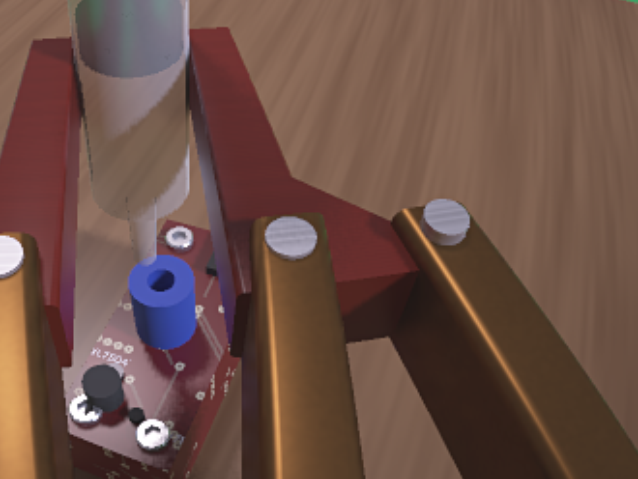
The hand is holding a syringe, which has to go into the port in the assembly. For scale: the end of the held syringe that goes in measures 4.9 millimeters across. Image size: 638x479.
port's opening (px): (161, 280)
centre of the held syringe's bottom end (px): (144, 256)
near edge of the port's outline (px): (162, 291)
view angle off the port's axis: 36 degrees
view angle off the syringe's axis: 40 degrees
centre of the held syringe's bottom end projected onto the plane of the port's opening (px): (149, 292)
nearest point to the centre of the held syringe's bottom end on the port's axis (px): (157, 244)

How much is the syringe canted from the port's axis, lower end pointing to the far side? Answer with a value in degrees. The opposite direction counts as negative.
-1

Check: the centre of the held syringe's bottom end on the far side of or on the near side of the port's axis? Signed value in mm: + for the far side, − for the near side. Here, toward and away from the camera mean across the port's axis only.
-2.4

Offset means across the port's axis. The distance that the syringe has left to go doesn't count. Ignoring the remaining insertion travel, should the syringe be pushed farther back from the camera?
Yes.

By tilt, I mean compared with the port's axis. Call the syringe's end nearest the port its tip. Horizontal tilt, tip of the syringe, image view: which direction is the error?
Left
